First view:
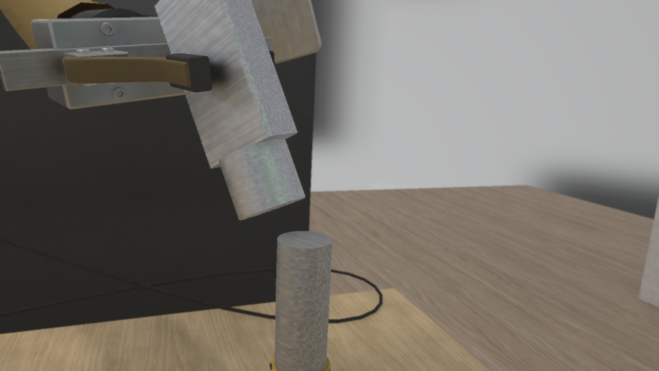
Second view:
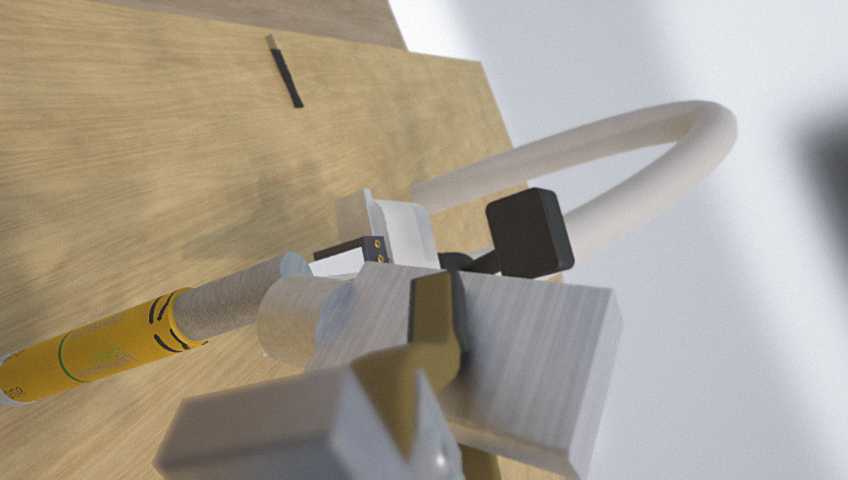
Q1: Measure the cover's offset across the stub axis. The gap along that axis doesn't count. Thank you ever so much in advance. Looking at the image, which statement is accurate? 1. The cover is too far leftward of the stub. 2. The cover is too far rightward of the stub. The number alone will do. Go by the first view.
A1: 1
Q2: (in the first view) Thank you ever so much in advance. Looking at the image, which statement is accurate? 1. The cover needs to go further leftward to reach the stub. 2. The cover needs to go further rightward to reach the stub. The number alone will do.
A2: 2
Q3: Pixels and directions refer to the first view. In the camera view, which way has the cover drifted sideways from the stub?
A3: To the left
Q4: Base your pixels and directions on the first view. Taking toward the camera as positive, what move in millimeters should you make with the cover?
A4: 16 mm
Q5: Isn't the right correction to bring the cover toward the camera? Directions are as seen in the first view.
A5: Yes
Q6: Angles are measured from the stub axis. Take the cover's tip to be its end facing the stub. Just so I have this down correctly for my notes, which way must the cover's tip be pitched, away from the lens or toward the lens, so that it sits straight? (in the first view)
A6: Away
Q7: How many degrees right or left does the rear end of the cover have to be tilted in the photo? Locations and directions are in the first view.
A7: 21° right.
